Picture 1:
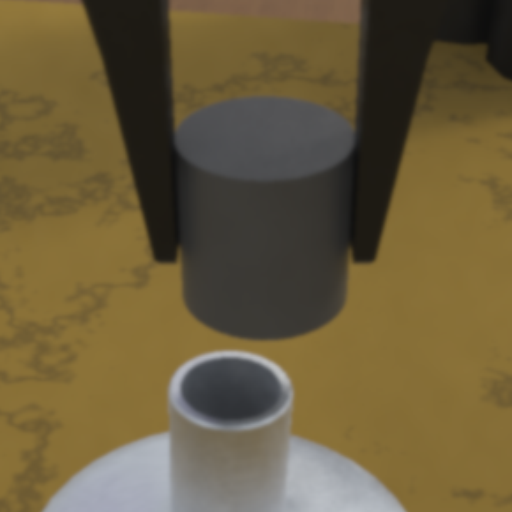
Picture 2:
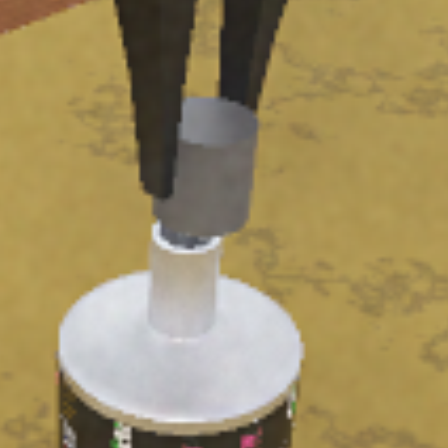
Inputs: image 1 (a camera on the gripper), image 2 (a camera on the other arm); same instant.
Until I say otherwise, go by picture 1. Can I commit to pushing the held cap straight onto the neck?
No. Swing the held cap's top 2 degrees to the right, pivoting on its lower end. Move the held cap 3 mm to the left and 6 mm toward the viewer. Then push it straight on.
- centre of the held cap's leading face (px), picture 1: x=264, y=292
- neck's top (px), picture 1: x=231, y=387
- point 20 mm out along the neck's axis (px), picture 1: x=235, y=222
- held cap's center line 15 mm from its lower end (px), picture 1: x=264, y=165
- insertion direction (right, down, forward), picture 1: [-0.04, 0.81, 0.58]
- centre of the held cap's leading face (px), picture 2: x=200, y=212
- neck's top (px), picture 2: x=186, y=231
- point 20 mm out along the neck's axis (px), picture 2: x=192, y=137
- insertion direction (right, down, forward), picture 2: [-0.02, 0.78, 0.62]
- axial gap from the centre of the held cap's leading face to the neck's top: 8 mm
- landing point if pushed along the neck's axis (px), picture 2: x=197, y=251
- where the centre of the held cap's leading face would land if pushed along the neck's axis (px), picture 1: x=261, y=356
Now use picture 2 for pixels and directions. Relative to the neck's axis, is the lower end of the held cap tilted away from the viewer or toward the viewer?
toward
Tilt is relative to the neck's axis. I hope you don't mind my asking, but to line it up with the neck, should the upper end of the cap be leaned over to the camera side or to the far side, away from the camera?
Camera side
